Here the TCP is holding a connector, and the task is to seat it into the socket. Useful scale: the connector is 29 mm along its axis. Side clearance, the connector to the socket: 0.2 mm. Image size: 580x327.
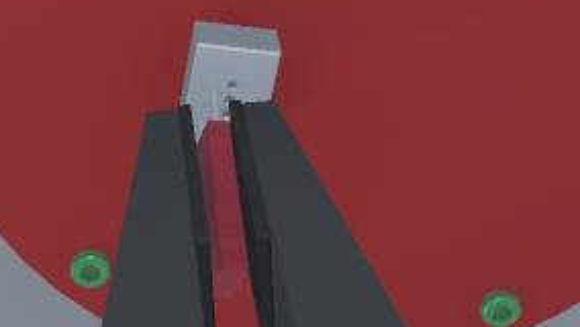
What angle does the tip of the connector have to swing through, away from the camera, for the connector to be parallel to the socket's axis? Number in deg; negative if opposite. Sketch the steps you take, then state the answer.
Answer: If it were straight, the connector would be seen about 32° from end-on
It's seen about 55° from end-on
Its rear end leans 55 - 32 = 23° further from the camera, so its tip points nearer to the camera
=> 23
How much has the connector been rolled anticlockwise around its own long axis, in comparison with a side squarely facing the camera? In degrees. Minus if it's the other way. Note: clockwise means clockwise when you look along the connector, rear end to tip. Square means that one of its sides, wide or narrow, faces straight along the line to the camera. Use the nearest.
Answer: -18
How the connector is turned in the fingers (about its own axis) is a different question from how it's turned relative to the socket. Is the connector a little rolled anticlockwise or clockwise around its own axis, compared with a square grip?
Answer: Clockwise
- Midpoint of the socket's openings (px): (229, 100)
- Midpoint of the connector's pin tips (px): (208, 101)
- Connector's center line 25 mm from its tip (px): (223, 256)
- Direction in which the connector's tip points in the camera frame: [-0.05, -0.76, 0.64]
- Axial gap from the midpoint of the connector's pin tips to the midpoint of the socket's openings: 1.2 mm
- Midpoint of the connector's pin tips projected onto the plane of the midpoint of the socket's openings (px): (207, 96)
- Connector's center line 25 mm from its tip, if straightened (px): (220, 206)
